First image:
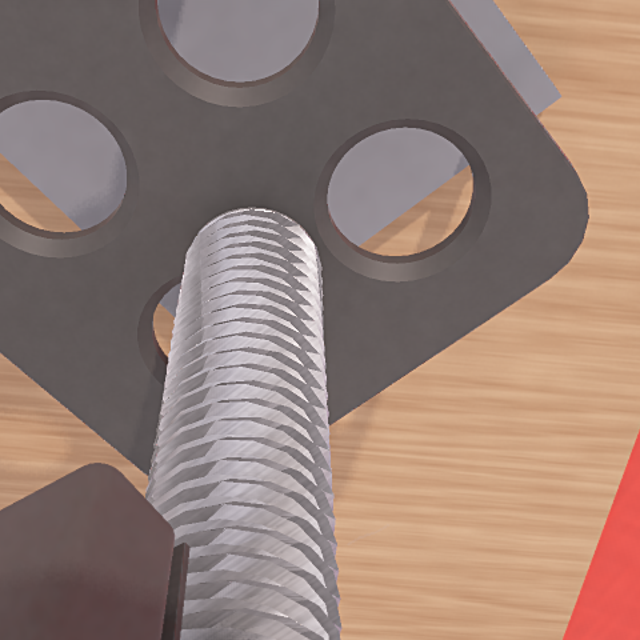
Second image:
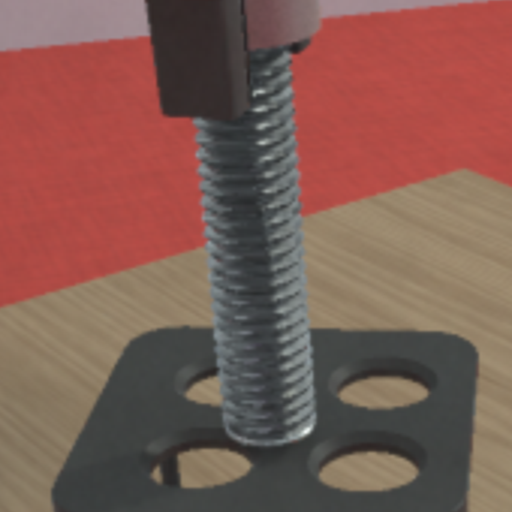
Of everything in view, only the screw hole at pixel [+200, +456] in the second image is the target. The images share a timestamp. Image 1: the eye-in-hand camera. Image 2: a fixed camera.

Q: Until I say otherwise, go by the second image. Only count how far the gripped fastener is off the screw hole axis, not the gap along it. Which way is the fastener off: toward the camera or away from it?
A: Away from the camera, 4 mm.
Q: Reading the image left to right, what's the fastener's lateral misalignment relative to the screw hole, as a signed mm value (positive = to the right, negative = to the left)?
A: +15 mm
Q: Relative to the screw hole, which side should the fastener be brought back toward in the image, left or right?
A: Left
